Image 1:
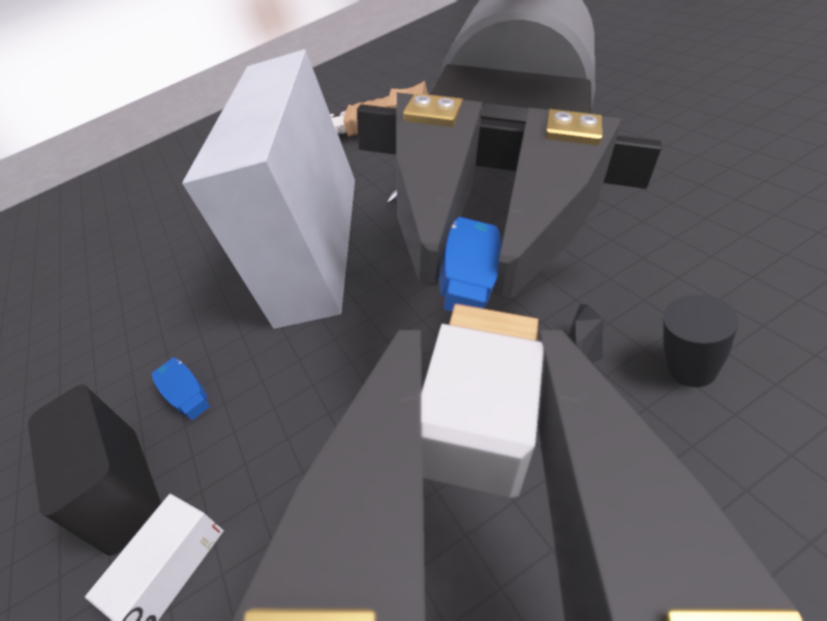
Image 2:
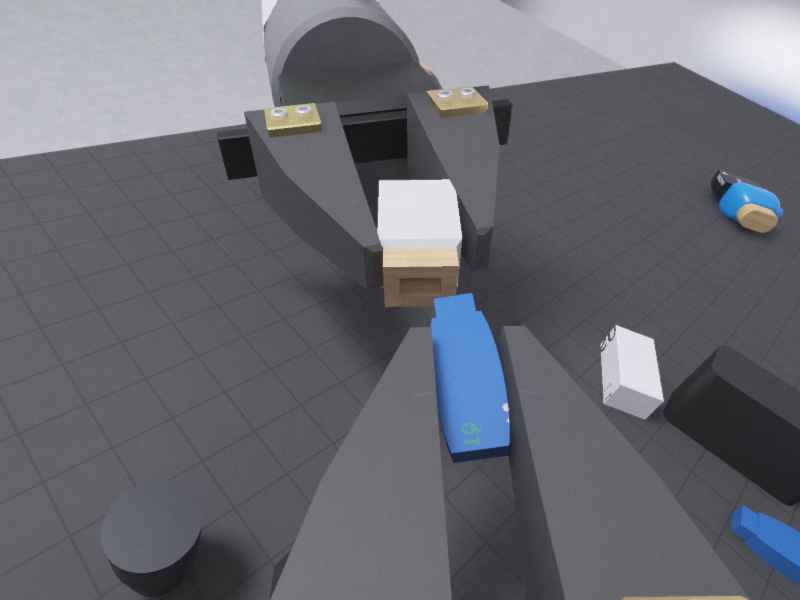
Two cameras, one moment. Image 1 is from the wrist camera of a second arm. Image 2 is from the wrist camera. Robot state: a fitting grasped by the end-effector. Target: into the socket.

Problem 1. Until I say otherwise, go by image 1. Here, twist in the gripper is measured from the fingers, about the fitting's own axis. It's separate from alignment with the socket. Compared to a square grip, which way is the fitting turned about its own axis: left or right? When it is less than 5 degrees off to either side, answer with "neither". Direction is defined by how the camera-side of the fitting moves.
Right

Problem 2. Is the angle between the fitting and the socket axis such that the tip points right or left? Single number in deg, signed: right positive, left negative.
4

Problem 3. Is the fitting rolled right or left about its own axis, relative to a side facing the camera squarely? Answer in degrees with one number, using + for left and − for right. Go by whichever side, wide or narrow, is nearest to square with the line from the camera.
-7
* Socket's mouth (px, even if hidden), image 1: [492, 334]
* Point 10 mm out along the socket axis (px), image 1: [497, 307]

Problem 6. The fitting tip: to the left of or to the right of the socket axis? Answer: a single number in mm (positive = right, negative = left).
-8.1

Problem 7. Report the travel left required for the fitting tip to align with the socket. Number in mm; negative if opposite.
-8.1

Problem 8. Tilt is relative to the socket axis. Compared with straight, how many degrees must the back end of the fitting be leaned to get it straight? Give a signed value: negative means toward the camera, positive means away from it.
-6°
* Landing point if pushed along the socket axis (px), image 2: [451, 282]
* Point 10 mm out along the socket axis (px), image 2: [421, 316]
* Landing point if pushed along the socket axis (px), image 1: [459, 324]
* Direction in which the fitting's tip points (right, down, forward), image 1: [-0.16, 0.60, -0.79]
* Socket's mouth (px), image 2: [420, 287]
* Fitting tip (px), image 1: [464, 305]
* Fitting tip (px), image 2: [453, 302]
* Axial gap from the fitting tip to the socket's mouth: 6.7 mm

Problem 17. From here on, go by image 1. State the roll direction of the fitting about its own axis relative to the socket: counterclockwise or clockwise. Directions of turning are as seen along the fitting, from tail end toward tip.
Counterclockwise
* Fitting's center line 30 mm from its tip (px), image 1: [472, 245]

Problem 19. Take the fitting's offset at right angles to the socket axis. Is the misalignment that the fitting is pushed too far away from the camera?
No

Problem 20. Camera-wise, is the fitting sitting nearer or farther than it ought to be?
nearer

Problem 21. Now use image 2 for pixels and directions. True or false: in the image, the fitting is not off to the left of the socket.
True

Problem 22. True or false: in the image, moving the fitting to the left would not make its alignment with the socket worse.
True

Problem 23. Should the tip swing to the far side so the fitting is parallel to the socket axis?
Yes

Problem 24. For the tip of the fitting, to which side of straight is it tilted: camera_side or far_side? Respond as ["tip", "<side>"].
["tip", "camera_side"]
